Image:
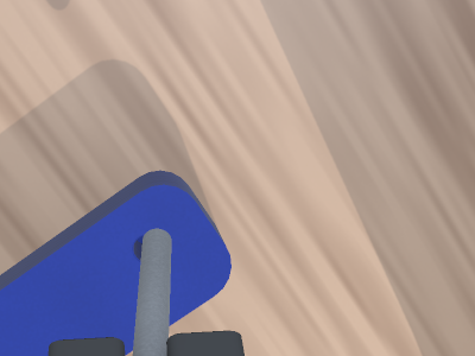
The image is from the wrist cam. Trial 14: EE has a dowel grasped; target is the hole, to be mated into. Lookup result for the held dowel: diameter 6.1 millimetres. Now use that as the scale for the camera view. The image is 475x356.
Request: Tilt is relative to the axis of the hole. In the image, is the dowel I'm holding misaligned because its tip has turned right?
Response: Yes
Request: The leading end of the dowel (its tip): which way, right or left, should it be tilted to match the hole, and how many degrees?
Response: Left, 4°
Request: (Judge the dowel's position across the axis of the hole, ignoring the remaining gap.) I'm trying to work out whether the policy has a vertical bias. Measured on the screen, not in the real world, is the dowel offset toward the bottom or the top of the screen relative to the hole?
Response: Top
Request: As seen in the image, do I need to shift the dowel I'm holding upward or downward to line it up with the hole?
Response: downward
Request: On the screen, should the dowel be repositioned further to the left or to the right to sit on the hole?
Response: It should be repositioned further to the left.
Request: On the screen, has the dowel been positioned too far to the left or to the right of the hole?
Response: It has been positioned too far to the right.
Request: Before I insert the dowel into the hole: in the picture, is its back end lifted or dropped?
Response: Dropped
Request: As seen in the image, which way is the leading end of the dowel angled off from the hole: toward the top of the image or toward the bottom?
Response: top
